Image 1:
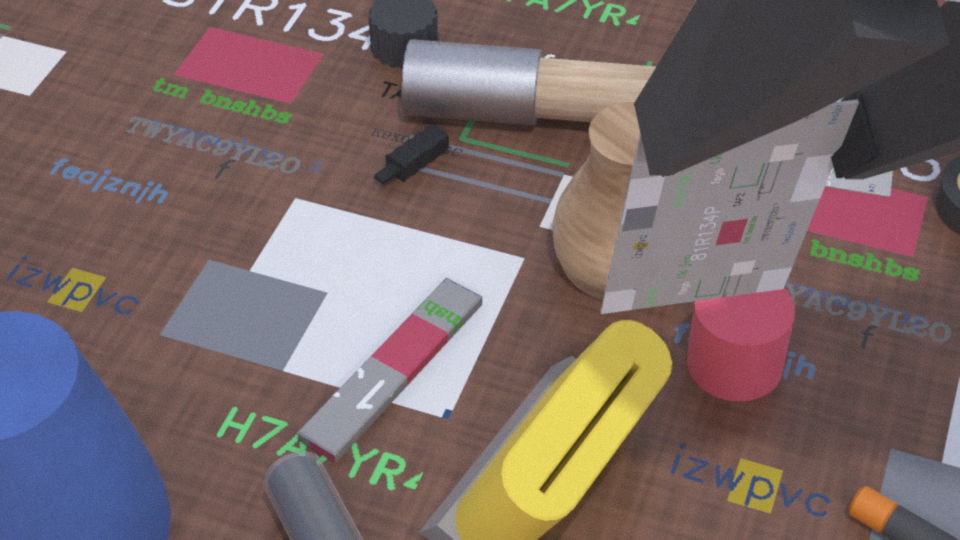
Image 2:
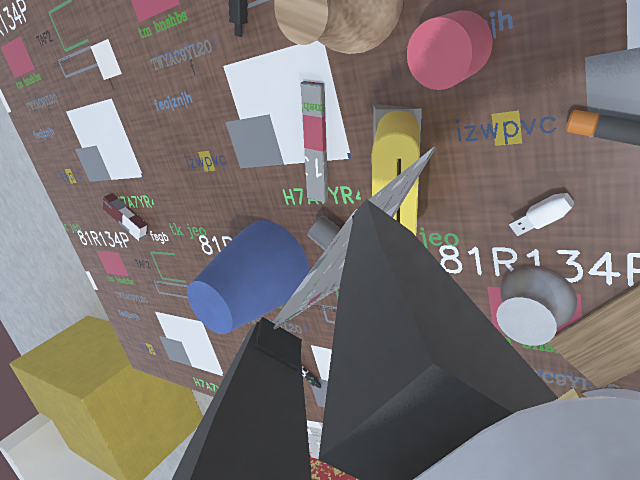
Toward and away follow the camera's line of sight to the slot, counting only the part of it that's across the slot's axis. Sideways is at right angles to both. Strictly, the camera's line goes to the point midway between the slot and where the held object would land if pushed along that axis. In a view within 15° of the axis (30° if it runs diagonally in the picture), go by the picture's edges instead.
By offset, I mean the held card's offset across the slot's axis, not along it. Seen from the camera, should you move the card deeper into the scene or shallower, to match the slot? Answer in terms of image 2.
Deeper
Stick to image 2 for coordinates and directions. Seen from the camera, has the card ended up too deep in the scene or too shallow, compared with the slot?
Too shallow
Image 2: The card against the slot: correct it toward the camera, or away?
away
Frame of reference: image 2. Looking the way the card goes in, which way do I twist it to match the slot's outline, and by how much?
Counterclockwise, 44°
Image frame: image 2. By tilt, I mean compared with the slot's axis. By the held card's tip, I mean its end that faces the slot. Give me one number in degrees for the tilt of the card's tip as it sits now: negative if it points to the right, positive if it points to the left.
-16°
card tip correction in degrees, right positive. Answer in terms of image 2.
-16
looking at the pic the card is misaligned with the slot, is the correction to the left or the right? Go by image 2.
to the right
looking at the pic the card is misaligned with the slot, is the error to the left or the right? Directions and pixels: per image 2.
to the left
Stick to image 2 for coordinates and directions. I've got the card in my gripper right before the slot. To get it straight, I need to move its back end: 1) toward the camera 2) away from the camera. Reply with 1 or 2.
1
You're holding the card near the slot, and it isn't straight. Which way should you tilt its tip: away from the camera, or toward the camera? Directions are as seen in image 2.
away
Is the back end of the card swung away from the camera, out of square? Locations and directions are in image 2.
Yes
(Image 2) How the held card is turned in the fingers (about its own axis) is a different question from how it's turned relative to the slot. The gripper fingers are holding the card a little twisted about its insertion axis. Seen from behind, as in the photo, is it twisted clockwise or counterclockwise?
Clockwise
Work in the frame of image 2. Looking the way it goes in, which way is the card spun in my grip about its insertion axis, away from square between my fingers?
Clockwise
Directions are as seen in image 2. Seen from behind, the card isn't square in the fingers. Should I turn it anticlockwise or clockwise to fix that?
anticlockwise
